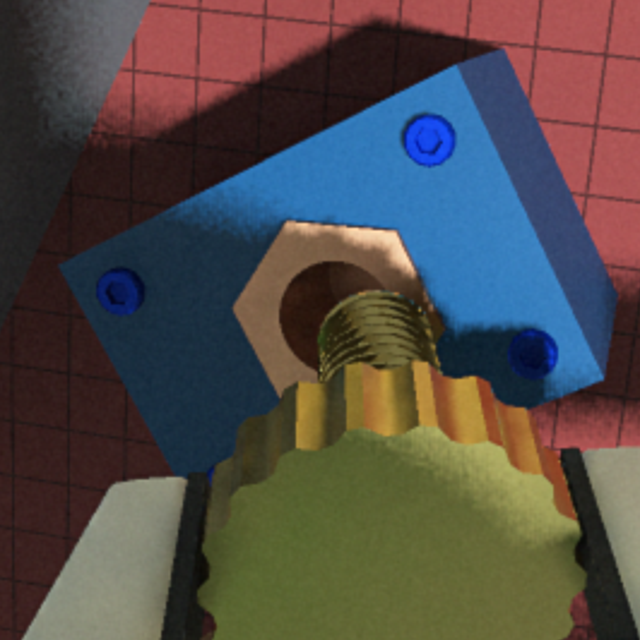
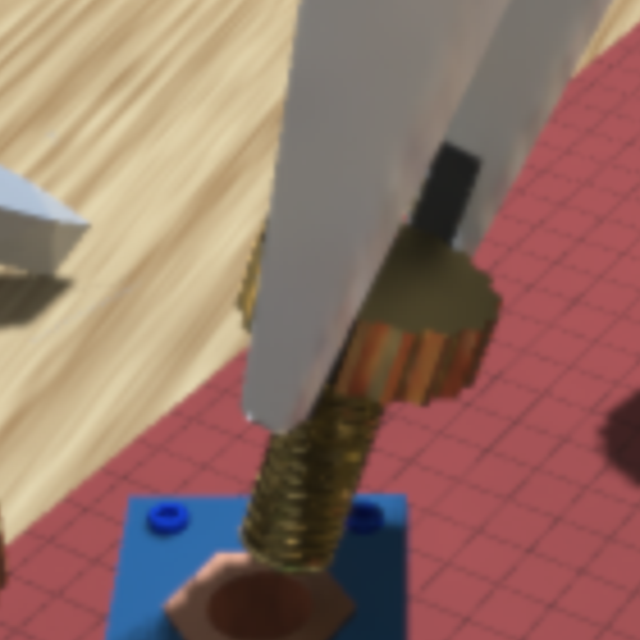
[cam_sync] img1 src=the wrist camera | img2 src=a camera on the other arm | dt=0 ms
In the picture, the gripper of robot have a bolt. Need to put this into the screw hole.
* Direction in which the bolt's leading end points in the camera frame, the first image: [-0.08, -0.50, 0.86]
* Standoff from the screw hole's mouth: 5.3 mm
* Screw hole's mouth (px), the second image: (259, 606)
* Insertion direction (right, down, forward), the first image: [0.17, -0.29, 0.94]
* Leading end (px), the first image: (376, 340)

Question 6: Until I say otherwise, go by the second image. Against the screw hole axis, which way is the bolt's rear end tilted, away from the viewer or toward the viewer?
Away

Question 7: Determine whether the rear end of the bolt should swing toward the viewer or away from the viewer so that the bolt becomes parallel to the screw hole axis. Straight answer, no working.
Toward
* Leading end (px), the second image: (284, 547)
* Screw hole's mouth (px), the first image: (337, 319)
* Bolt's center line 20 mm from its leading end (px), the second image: (333, 406)

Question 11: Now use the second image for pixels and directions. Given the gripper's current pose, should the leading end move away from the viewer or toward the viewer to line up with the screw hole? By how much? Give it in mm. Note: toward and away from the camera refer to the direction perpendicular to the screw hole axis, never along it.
4.3 mm toward

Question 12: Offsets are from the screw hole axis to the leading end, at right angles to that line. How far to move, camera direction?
4.3 mm toward the camera.
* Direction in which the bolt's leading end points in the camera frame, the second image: [-0.31, 0.86, 0.40]
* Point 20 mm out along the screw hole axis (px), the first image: (281, 374)
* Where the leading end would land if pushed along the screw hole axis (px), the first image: (387, 327)
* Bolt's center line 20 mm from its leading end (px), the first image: (384, 449)
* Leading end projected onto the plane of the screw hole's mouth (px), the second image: (286, 581)
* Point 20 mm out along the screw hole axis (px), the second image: (251, 472)

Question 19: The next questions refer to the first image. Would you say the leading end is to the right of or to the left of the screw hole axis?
Right

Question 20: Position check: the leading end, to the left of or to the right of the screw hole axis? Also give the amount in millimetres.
5.4 mm right

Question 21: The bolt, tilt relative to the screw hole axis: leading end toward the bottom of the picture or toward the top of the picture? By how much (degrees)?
13 degrees up
